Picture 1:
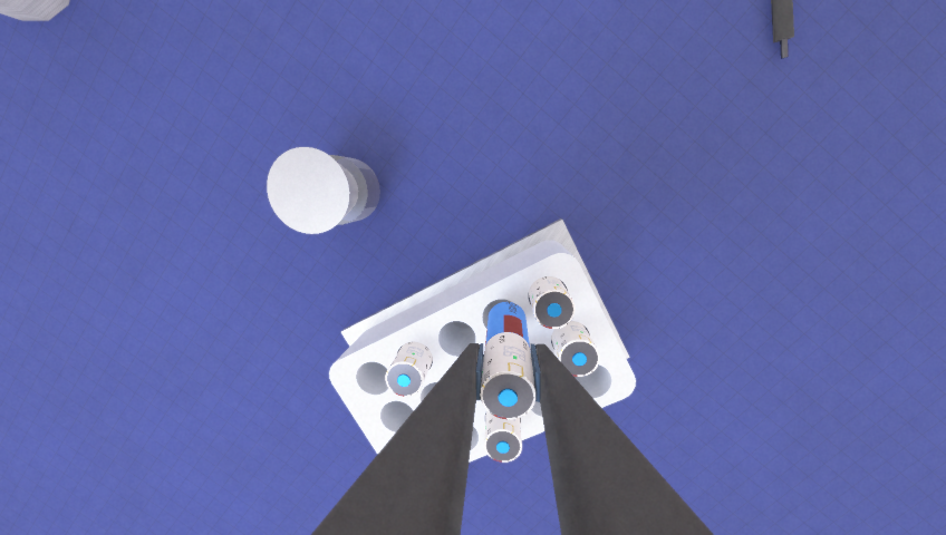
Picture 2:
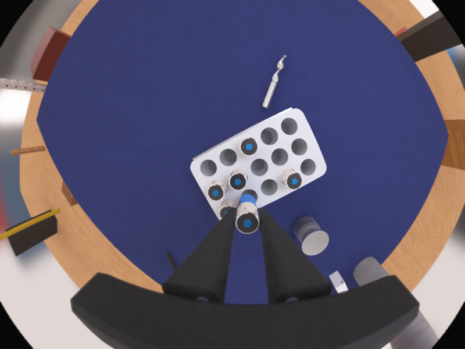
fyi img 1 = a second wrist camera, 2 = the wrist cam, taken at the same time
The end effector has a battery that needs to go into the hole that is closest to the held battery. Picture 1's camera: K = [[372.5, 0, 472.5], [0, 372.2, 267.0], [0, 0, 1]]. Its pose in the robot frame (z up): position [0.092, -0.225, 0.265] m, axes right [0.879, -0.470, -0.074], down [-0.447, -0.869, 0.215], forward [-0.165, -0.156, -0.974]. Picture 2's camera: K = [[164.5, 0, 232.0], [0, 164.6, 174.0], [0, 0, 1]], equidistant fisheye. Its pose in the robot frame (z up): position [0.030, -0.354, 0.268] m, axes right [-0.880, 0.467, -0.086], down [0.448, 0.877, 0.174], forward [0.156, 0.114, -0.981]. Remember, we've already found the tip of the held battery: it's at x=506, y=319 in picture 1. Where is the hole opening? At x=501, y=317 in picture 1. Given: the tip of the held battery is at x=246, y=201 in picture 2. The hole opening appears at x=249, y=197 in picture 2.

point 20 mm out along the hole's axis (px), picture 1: x=501, y=330
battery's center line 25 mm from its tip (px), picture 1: x=507, y=340
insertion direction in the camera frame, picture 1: [0.07, -0.21, 0.97]
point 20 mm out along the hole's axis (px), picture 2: x=249, y=202
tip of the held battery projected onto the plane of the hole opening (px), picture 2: x=246, y=199
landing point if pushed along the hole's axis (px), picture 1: x=506, y=313
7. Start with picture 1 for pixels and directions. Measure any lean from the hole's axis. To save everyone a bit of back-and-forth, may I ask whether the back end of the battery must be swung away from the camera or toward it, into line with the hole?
Toward
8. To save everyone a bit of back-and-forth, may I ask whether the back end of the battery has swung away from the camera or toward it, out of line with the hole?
Away
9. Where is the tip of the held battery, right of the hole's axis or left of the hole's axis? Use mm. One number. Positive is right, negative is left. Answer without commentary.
3.0
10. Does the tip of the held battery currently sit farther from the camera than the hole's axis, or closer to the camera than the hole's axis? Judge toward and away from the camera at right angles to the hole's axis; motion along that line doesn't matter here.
closer
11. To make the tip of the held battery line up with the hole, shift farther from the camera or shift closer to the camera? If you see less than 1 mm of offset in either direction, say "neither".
farther
